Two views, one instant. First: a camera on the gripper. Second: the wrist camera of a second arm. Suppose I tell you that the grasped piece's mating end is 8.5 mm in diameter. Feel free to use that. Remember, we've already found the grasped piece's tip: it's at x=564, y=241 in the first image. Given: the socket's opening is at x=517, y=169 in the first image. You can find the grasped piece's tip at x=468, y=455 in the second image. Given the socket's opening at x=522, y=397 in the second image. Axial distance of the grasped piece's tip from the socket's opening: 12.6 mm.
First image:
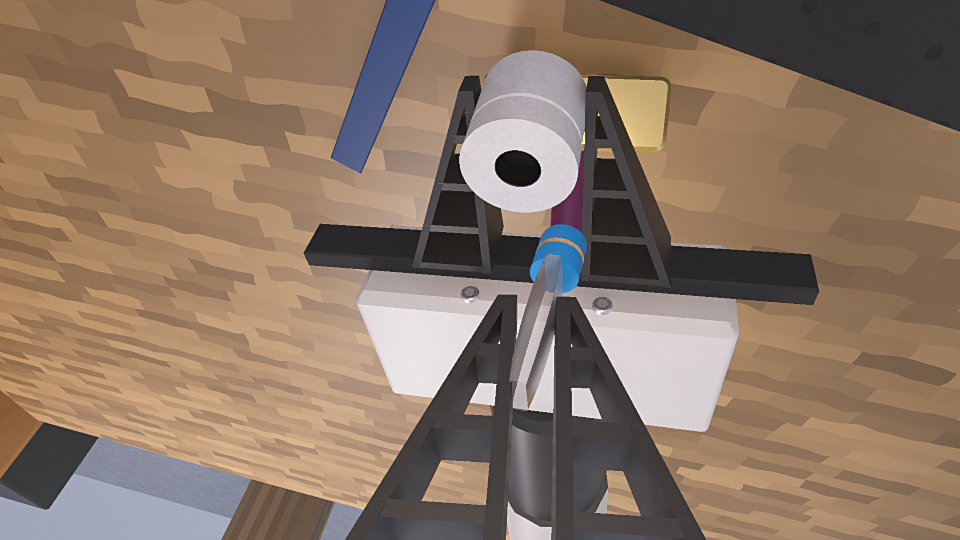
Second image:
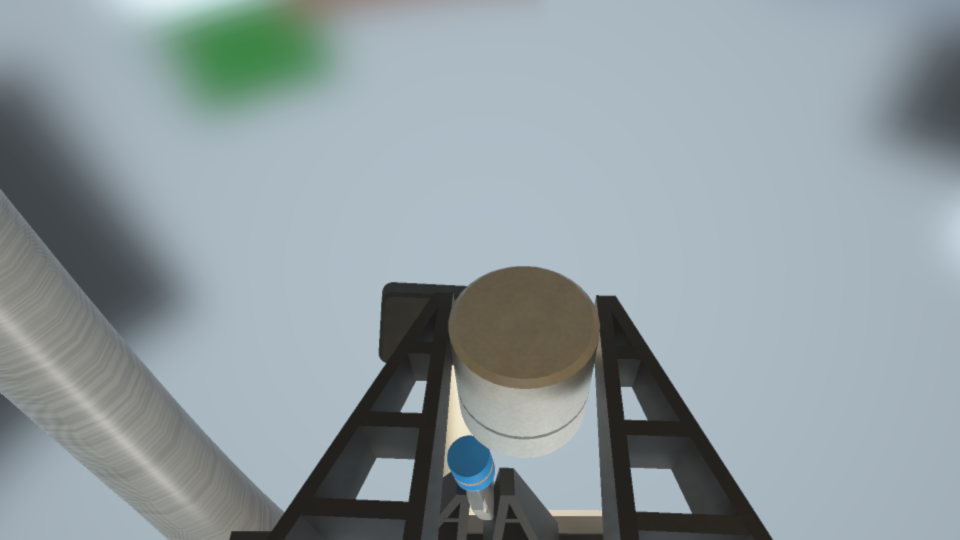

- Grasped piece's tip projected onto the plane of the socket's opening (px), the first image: x=571, y=194

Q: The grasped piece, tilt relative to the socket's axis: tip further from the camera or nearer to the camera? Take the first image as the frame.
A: Further

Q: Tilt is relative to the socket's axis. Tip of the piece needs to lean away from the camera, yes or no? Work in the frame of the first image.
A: No
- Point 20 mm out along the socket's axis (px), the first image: x=498, y=245

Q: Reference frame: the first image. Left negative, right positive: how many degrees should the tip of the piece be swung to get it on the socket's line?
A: -5.4°

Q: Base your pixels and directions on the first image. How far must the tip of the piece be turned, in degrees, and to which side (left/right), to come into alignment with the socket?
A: 5.4 degrees, left

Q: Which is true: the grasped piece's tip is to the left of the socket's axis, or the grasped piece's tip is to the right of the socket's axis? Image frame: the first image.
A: Right

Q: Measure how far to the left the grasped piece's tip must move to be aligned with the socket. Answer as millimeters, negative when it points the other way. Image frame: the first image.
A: 11
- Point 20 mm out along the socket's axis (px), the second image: x=521, y=445
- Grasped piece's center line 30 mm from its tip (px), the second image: x=486, y=498
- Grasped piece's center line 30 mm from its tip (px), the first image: x=525, y=373
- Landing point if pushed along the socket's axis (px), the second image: x=463, y=425
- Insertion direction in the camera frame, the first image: [0.20, -0.76, 0.62]

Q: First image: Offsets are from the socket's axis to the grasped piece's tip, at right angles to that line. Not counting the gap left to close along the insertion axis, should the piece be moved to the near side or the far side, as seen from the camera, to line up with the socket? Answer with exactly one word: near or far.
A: near

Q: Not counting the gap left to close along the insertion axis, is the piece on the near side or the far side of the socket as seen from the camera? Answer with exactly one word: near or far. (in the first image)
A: far
